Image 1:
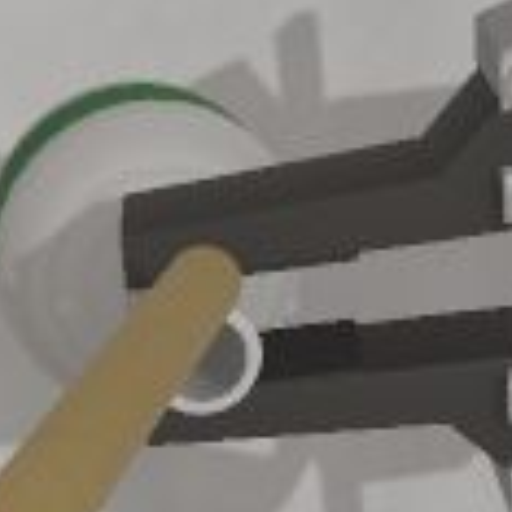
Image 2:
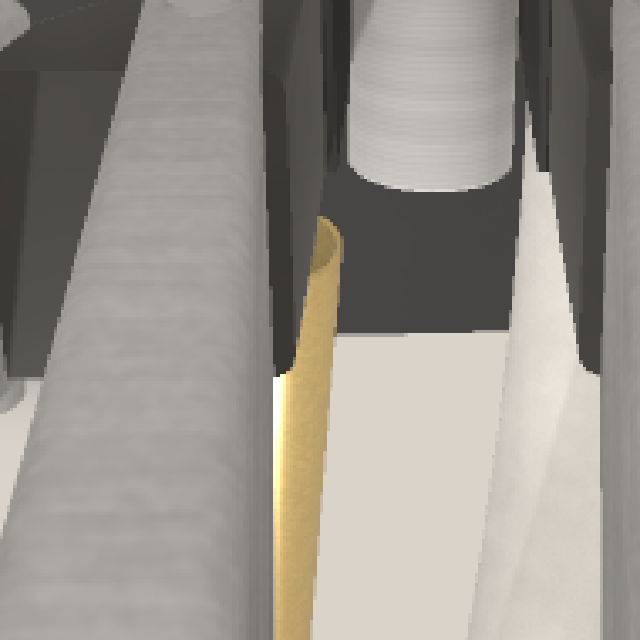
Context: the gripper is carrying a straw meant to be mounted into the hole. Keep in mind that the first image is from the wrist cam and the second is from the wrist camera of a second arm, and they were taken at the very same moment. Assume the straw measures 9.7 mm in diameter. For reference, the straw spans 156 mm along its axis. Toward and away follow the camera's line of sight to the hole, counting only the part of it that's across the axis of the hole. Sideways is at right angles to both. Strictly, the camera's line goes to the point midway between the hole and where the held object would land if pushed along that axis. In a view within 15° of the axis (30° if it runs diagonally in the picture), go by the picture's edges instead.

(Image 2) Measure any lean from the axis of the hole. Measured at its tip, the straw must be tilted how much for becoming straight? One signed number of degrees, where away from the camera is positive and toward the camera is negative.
+21°

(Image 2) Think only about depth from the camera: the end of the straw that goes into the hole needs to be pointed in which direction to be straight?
Away from the camera

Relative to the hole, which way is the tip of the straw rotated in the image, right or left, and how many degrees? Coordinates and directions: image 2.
Right, 3 degrees

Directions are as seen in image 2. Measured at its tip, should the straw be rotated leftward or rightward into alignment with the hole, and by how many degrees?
Leftward, 3°

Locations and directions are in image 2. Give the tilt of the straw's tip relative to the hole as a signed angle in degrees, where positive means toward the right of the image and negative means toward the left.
+3°

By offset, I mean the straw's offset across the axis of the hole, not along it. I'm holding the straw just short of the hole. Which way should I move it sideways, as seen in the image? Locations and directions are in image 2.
Right.

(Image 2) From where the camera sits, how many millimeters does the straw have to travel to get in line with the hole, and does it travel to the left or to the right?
13 mm, to the right

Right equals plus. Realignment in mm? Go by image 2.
13 mm
